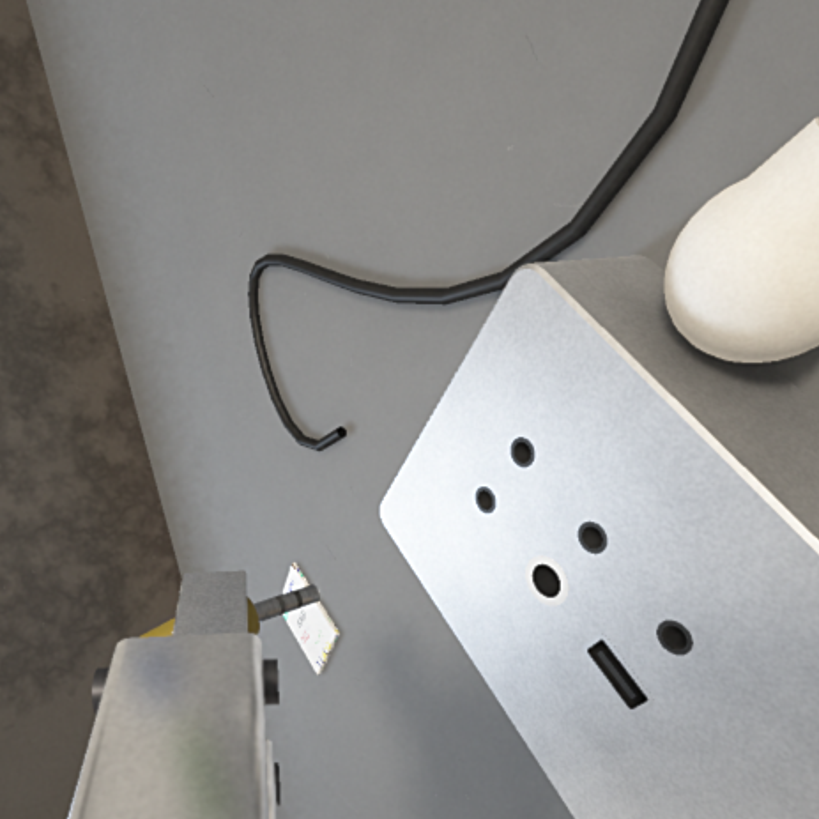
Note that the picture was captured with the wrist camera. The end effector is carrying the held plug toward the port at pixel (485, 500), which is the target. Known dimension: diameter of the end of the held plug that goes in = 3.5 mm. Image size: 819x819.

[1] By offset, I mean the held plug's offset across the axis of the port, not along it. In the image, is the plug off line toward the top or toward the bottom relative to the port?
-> Toward the bottom
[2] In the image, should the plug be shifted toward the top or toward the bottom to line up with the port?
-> Toward the top
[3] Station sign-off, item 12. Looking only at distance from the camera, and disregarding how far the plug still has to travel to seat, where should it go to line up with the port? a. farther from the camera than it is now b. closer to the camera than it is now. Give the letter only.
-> b
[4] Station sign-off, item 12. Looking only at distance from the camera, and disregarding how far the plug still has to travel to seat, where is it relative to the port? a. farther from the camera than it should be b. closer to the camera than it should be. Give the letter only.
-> a
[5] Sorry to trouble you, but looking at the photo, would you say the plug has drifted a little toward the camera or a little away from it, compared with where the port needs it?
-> away
